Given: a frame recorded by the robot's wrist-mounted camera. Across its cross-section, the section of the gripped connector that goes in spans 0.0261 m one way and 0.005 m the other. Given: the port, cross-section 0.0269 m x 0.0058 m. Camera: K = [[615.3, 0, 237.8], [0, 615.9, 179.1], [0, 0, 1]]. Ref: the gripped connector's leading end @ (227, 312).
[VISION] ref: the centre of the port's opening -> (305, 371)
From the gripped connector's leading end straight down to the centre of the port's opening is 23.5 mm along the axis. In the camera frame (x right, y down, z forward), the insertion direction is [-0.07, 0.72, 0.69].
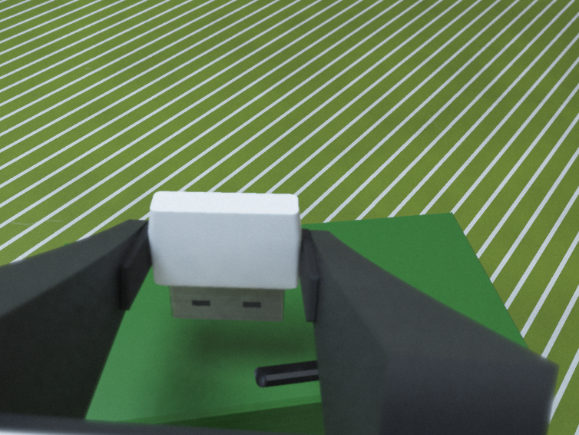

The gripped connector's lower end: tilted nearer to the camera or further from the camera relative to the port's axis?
nearer
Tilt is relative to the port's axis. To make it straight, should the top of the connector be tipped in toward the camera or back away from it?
It should be tipped 9.7 degrees in toward the camera.
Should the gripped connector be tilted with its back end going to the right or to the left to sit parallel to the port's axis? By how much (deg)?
right, 7.0°
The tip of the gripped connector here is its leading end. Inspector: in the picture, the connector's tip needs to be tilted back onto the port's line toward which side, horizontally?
Left
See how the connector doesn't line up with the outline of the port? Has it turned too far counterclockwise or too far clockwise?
clockwise
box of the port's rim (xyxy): [255, 357, 355, 386]
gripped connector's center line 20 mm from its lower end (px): (225, 246)
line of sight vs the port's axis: 30.4°
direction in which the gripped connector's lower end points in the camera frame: [0.01, 0.84, 0.55]
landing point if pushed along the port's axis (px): (222, 364)
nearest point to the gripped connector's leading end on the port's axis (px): (320, 321)
